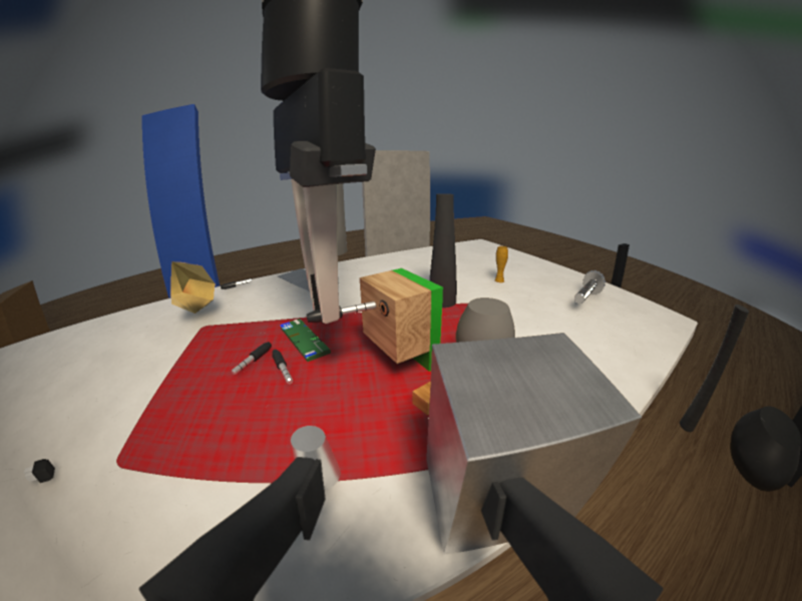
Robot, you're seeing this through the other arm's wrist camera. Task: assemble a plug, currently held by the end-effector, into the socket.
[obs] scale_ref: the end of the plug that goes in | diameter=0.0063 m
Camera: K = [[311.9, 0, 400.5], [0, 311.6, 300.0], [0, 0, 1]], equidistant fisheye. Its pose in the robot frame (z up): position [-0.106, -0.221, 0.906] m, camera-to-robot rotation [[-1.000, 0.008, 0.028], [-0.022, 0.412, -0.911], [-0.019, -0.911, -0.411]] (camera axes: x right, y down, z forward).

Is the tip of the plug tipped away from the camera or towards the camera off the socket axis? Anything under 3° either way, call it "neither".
Towards

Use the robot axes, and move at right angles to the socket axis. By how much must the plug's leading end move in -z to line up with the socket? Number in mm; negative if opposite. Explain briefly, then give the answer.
Move down in the image ≈ 4.6 mm, along [-0.26, 0.39, -0.88]
Move away from the camera ≈ -11.4 mm, along [0.49, -0.73, -0.47]
z: 4.6 × -0.88 + -11.4 × -0.47 = 1.3 mm
=> -1.3

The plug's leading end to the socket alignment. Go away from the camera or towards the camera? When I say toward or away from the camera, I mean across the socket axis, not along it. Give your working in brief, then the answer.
Tip at [375, 304], socket at [383, 308]
Gap along the axis ≈ 0.5 mm
Pushed straight in, it lands at [376, 304]
Its miss has a component of 5.8 px away from the camera
Scale that way ≈ 0.51 px/mm
Offset = 5.8 / 0.51 = 11.4 mm
=> Towards

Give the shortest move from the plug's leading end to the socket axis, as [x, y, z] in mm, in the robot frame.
[-6.8, 10.1, 1.3]

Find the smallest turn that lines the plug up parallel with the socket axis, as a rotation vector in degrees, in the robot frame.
[0, 0, 10]

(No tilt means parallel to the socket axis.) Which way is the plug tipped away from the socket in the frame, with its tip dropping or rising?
dropping

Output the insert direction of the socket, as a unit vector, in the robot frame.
[-0.83, -0.56, 0.00]
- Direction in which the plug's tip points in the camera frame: [0.92, -0.18, 0.35]
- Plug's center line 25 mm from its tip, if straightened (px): [348, 312]
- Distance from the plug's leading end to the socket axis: 12.3 mm
